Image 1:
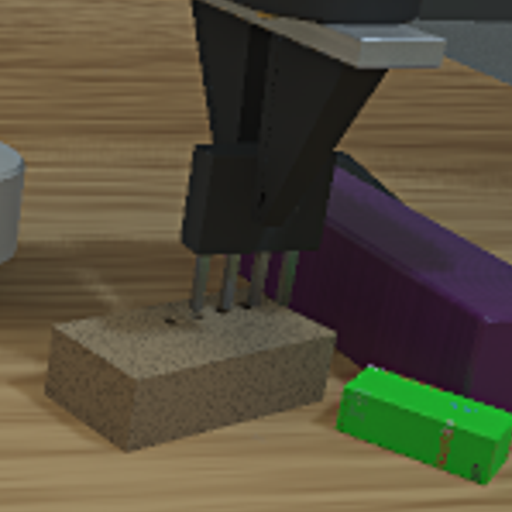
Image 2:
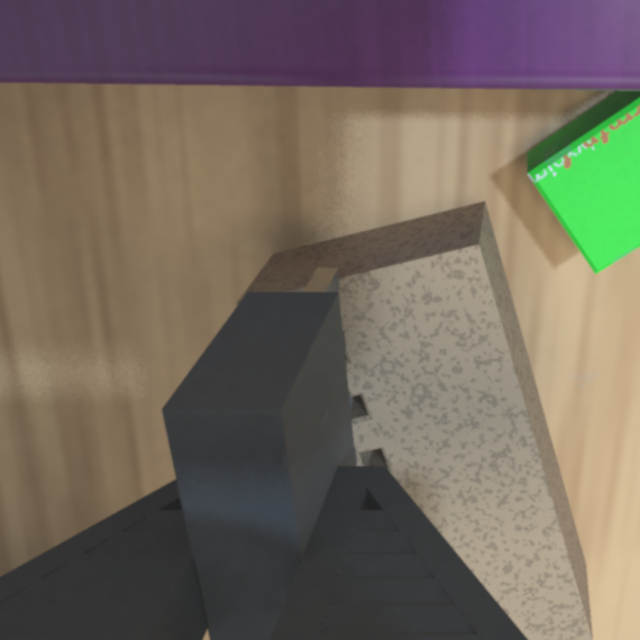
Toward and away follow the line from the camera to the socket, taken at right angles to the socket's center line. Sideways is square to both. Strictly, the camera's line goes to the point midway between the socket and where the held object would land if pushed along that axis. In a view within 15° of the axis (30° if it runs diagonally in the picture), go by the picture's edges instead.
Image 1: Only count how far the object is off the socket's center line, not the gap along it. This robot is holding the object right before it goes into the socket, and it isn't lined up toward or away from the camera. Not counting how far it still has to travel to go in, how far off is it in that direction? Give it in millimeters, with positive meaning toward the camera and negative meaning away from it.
-7.0 mm

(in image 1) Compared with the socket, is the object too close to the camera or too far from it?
Too far

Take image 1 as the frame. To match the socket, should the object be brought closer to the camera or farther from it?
Closer

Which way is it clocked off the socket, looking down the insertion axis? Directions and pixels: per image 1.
Clockwise

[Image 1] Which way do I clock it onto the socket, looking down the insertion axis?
Counterclockwise

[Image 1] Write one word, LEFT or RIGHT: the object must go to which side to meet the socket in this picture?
LEFT

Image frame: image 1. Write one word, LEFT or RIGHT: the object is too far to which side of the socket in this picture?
RIGHT

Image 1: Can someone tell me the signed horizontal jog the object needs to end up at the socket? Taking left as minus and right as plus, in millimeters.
-6.7 mm
